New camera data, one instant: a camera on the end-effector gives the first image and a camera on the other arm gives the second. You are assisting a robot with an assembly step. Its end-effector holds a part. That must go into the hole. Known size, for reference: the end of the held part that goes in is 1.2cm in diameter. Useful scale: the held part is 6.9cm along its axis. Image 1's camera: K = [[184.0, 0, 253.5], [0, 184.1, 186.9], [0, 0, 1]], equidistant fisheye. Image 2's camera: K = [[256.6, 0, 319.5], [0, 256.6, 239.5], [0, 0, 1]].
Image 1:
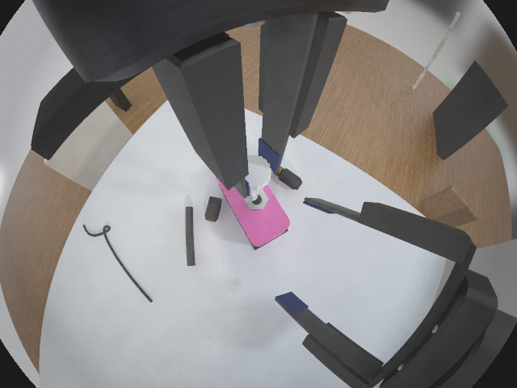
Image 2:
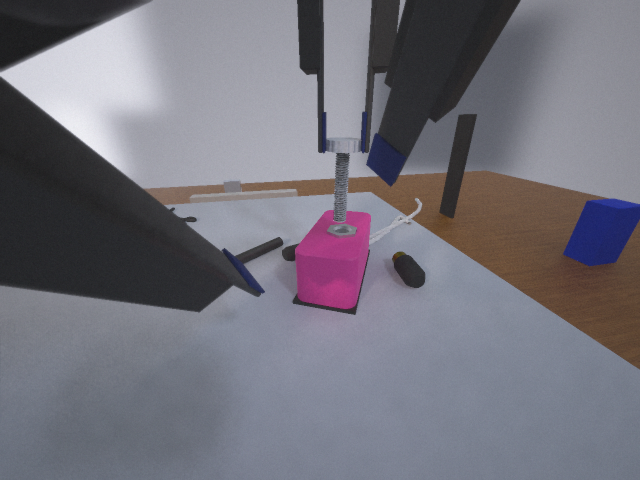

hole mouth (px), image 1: x=256, y=198
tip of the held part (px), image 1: x=252, y=196
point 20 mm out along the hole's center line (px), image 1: x=256, y=193
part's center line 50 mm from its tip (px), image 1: x=253, y=179
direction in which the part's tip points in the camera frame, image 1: [-0.02, 0.34, 0.94]
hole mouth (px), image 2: x=342, y=229
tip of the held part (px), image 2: x=339, y=220
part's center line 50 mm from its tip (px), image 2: x=342, y=164
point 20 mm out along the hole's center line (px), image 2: x=342, y=208
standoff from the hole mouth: 7 mm
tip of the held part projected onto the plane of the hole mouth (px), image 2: x=339, y=227
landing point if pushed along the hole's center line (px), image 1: x=252, y=198
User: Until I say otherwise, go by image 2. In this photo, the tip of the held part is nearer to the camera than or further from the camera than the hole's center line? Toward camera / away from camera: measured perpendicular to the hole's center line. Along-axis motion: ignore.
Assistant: further
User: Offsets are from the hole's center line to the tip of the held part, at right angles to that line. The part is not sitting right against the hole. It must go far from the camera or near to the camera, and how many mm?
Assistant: Near to the camera, by 4 mm.
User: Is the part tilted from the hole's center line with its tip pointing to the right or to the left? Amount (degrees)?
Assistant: left, 1°
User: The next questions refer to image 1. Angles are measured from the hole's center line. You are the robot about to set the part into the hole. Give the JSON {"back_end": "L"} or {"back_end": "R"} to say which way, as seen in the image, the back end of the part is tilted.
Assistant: {"back_end": "R"}
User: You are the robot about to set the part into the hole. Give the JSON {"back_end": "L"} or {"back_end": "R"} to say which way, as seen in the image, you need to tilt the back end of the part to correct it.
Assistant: {"back_end": "L"}
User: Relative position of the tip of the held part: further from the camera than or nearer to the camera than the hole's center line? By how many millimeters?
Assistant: further, 1 mm
